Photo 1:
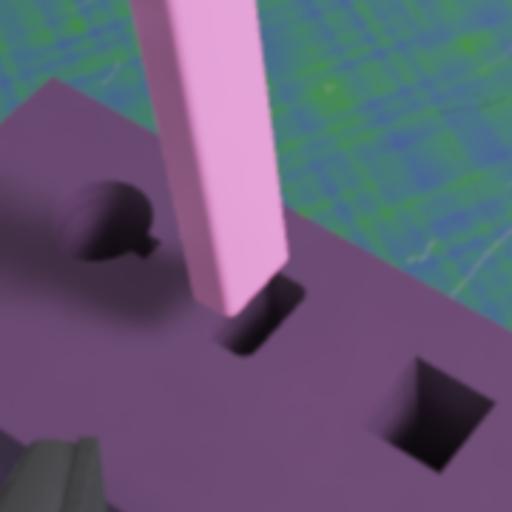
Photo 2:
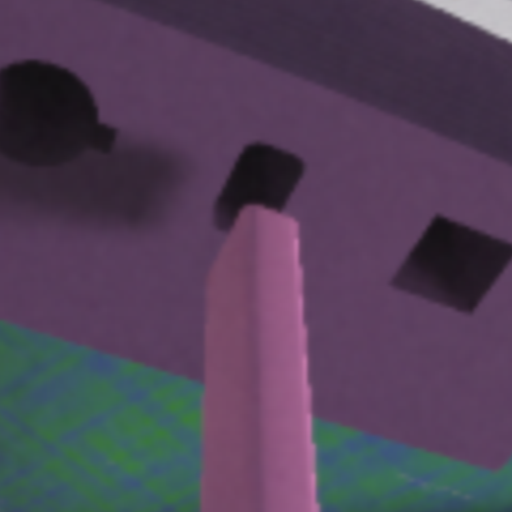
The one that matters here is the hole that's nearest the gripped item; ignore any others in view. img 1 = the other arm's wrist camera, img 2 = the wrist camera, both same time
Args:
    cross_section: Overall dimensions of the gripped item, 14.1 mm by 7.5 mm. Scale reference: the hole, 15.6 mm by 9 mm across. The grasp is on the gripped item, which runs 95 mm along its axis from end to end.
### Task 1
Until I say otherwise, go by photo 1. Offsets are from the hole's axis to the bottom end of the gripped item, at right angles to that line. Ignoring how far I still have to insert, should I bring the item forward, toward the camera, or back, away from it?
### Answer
I should bring it back.
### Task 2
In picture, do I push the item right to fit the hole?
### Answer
Yes
